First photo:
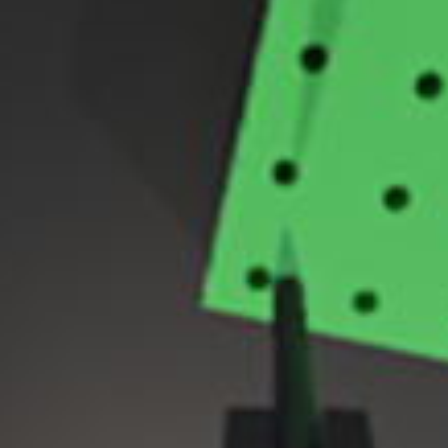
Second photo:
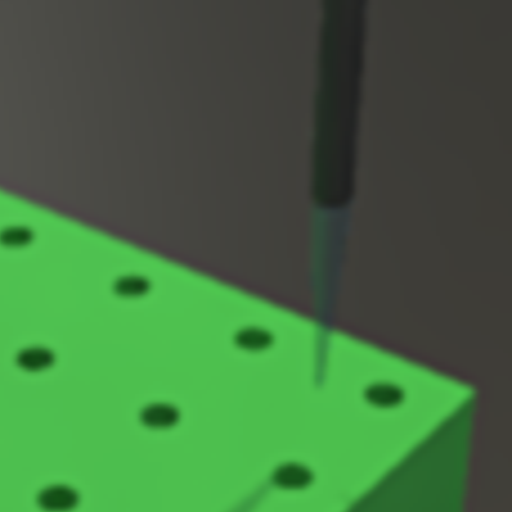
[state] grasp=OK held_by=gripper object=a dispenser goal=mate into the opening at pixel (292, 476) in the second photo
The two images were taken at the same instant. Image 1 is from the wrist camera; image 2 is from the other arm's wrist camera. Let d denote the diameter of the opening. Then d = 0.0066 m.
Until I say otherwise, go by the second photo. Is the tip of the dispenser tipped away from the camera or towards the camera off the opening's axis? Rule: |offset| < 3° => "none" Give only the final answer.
none
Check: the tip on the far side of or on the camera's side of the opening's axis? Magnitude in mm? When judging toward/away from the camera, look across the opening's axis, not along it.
10 mm to the far side
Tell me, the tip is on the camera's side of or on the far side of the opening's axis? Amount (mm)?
10 mm to the far side
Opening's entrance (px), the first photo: x=285, y=173
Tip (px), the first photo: x=285, y=231
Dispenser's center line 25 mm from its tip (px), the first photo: x=287, y=274
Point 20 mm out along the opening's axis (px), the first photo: x=287, y=197
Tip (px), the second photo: x=319, y=386
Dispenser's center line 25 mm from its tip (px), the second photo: x=328, y=242
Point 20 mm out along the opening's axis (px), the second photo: x=296, y=368
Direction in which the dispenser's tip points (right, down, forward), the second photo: [0.00, 0.73, 0.68]
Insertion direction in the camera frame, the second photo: [0.02, 0.72, 0.70]
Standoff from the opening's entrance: 10 mm
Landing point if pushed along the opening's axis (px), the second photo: x=317, y=437
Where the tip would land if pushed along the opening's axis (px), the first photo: x=284, y=218
